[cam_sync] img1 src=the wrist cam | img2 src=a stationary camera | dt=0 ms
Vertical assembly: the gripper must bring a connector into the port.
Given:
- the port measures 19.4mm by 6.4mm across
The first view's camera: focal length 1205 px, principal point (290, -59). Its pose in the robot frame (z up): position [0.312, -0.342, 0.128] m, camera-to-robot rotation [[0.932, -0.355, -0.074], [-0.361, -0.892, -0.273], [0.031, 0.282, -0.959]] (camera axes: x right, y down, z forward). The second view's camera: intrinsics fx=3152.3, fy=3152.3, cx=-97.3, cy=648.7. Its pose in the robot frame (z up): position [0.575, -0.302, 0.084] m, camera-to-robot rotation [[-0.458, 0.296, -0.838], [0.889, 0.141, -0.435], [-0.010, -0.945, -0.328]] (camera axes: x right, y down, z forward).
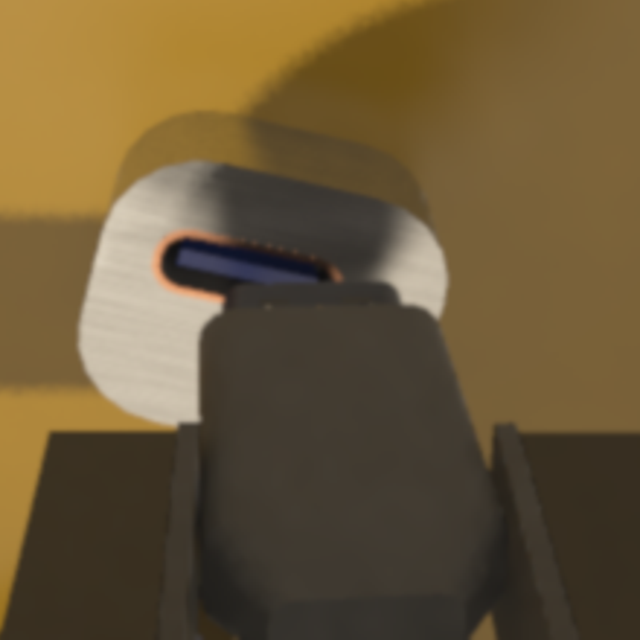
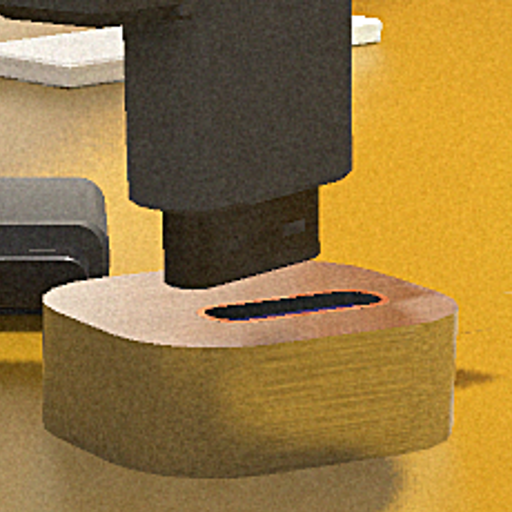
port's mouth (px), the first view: (247, 275)
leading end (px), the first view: (311, 305)
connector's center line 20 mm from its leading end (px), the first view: (333, 435)
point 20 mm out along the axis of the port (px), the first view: (247, 394)
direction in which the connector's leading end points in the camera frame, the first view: [-0.08, -0.29, 0.95]
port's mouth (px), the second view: (293, 306)
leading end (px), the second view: (242, 269)
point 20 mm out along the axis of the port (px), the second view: (299, 104)
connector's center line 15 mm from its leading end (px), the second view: (240, 116)
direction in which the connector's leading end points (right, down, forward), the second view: [0.06, 0.93, 0.35]
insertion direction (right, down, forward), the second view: [0.01, 0.94, 0.33]
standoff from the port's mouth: 4.6 mm
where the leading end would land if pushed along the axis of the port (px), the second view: (241, 315)
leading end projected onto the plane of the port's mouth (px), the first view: (309, 281)

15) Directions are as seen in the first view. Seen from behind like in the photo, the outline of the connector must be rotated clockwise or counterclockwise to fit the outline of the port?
clockwise

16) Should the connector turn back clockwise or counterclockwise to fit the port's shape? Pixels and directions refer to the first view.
clockwise

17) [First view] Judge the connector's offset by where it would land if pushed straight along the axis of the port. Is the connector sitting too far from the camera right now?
Yes

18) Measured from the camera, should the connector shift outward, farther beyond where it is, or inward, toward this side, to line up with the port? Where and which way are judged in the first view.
Inward

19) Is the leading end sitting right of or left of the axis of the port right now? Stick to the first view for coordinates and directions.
right

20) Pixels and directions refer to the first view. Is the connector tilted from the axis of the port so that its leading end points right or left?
left

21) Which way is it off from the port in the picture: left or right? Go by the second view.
Left

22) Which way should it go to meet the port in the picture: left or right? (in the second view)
Right
